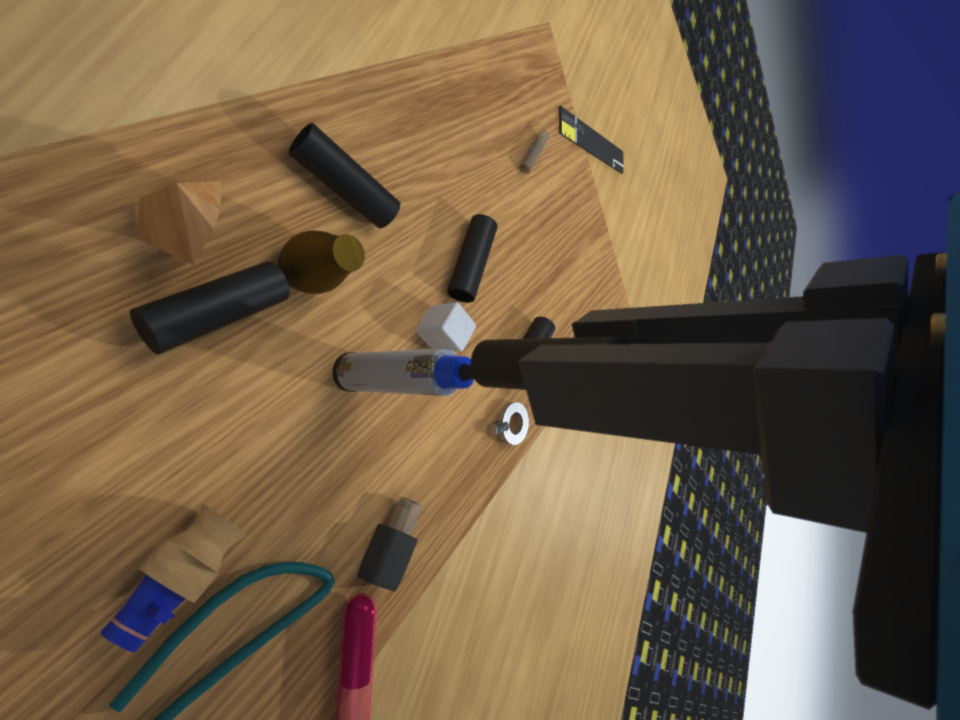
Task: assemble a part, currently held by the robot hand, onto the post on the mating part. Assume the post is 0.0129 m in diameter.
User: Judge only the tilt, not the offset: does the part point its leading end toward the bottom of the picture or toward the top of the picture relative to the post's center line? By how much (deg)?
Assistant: Up, 2°

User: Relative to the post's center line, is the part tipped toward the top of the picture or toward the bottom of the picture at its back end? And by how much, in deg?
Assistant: Down, 2°

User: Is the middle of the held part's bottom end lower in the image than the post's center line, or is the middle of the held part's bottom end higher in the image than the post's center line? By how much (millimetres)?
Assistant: Higher, 3 mm

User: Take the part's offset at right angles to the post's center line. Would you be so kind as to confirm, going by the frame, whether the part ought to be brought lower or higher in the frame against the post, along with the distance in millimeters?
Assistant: Lower, 3 mm

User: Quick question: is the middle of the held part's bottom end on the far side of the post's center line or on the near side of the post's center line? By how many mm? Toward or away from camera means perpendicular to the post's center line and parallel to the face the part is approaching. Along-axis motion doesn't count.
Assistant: Near side, 1 mm

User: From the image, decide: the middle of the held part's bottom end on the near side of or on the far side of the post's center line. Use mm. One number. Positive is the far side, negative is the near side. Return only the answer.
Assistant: -1

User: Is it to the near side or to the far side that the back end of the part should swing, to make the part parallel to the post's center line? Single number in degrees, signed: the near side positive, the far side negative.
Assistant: -2
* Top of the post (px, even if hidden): [477, 372]
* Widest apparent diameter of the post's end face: 11 px
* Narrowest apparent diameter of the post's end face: 7 px
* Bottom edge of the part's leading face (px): [486, 387]
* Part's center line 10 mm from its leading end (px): [509, 363]
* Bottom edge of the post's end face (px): [477, 377]
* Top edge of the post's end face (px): [477, 366]
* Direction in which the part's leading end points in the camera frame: [-0.72, -0.02, 0.69]
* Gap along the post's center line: 6 mm
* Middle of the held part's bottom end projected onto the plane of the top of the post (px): [474, 363]
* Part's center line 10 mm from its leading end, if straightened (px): [509, 363]
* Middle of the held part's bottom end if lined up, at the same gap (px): [489, 372]
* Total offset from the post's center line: 3 mm
